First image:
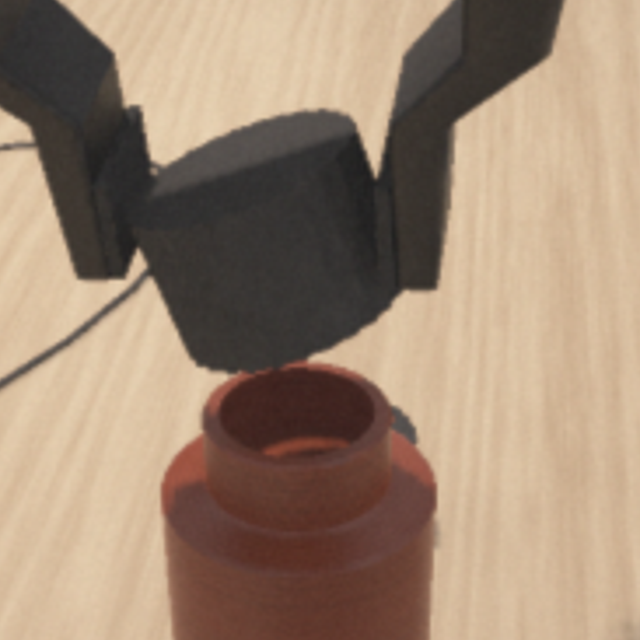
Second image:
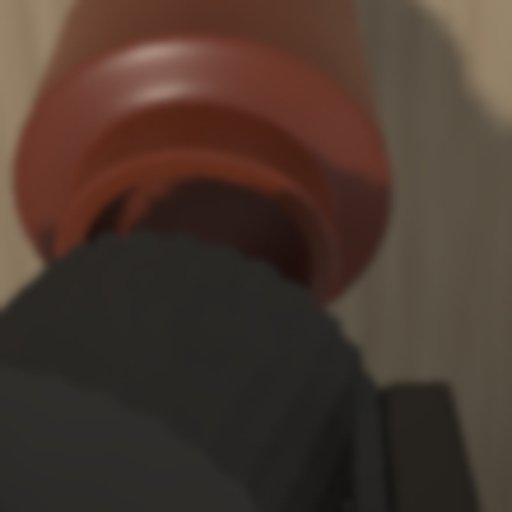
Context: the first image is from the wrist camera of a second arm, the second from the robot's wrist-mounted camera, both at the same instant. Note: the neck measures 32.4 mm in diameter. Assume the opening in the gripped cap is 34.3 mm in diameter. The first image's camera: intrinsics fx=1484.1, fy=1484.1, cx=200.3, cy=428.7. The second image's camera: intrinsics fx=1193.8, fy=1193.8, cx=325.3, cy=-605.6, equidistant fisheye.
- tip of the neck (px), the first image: (296, 410)
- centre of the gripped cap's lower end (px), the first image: (296, 308)
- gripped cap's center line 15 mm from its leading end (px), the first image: (262, 227)
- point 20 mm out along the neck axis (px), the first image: (294, 308)
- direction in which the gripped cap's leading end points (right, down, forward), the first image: [0.38, 0.81, 0.45]
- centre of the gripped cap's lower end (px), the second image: (193, 381)
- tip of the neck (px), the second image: (196, 267)
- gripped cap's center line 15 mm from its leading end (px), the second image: (130, 465)
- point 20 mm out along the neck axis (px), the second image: (189, 370)
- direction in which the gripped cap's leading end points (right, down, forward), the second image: [0.29, 0.14, 0.95]
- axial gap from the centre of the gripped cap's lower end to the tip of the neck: 21 mm
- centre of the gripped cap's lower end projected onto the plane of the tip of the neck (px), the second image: (200, 273)
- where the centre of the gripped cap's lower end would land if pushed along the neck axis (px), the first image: (298, 413)
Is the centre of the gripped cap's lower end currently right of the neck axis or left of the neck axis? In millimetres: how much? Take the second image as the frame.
0 mm
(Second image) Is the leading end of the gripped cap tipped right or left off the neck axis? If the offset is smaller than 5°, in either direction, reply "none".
right
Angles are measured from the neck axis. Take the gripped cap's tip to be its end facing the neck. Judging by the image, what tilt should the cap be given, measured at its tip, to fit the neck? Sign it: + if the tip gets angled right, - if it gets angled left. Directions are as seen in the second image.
-20.1°
